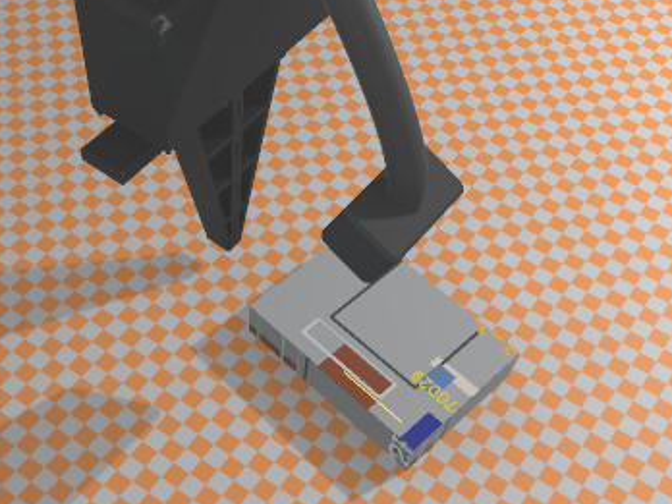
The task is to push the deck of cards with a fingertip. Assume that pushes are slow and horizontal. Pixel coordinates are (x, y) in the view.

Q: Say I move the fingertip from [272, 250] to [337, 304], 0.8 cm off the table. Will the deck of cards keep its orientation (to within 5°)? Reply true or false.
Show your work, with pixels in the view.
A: In the view, it goes mostly right.
The center of mass is at [380, 340].
The push's line passes through the center of mass.
Pushing right, through the center of mass, slides it with almost no turn.
Answer: true
